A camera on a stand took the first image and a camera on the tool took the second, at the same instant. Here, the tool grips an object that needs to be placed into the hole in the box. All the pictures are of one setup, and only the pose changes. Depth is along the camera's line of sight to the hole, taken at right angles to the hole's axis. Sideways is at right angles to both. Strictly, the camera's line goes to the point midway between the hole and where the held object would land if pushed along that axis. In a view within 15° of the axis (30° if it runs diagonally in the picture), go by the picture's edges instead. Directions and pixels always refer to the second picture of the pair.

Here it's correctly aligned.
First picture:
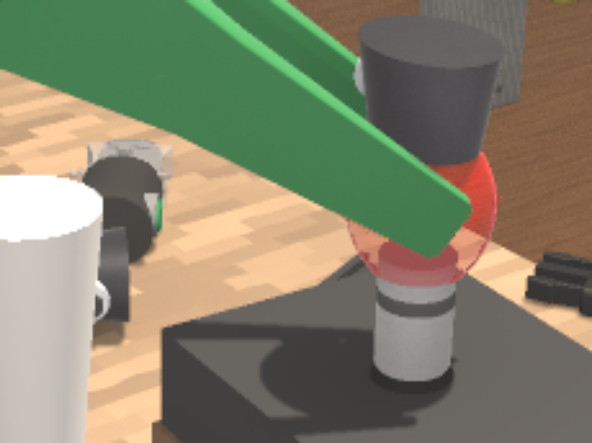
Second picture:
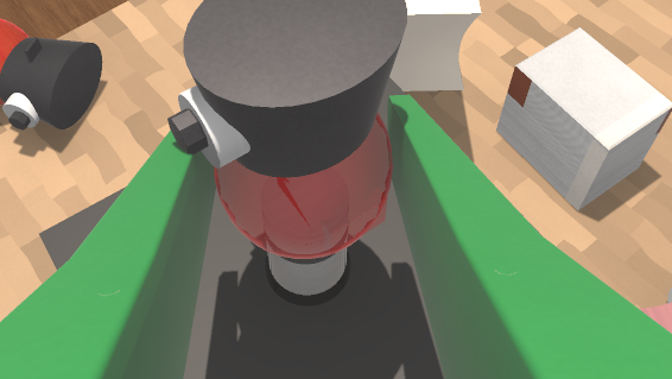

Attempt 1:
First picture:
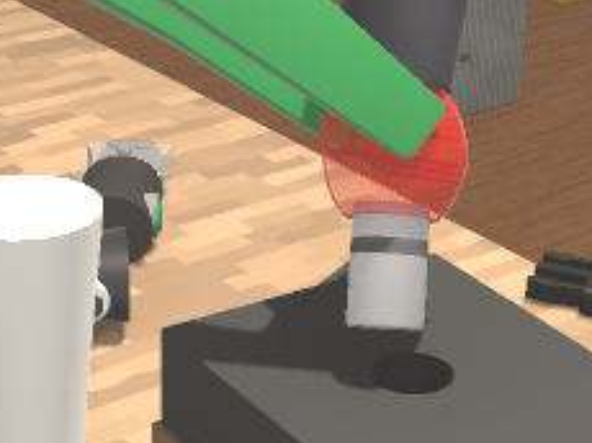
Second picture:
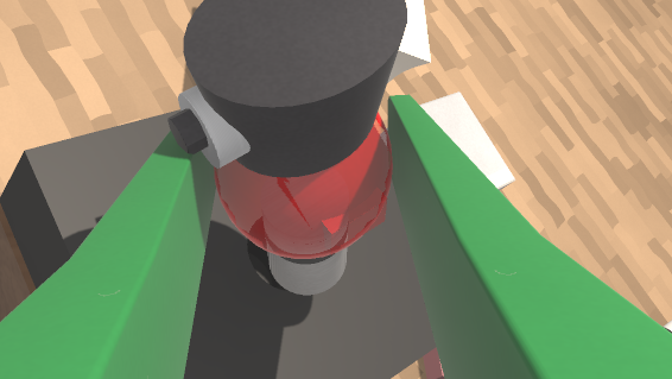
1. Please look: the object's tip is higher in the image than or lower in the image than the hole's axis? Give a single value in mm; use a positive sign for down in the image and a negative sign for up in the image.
5
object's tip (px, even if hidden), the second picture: (307, 259)

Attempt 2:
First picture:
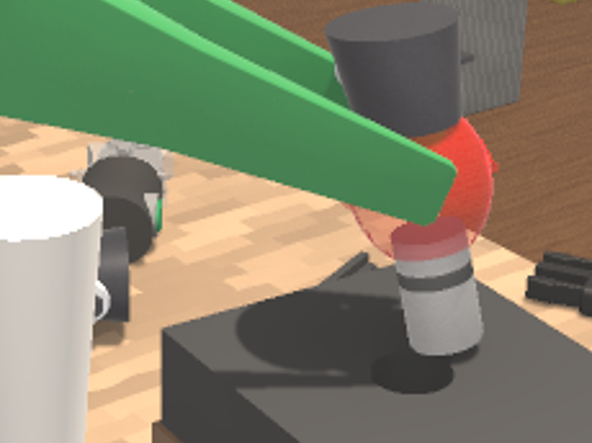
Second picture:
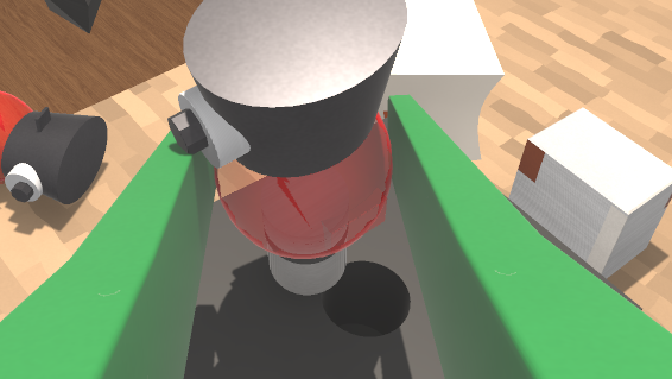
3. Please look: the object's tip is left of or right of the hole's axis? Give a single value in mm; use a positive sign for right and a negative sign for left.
-14
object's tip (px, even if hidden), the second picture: (307, 259)

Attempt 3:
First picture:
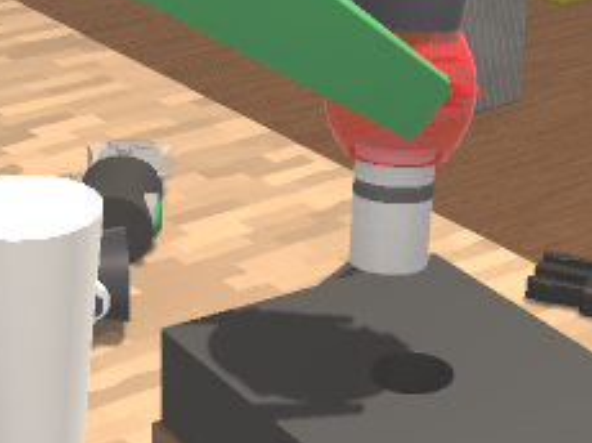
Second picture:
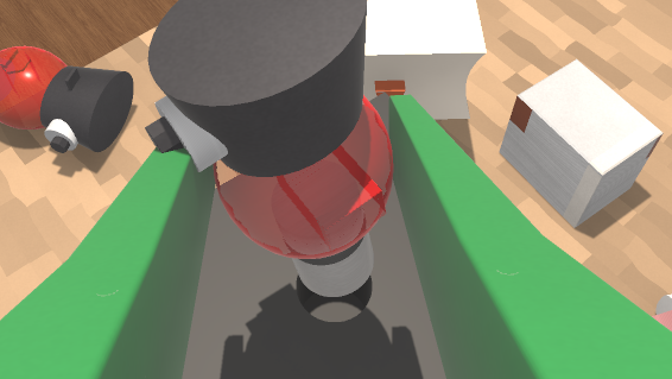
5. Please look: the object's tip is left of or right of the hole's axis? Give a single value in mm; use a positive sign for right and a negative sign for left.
0
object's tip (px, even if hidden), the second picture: (335, 261)
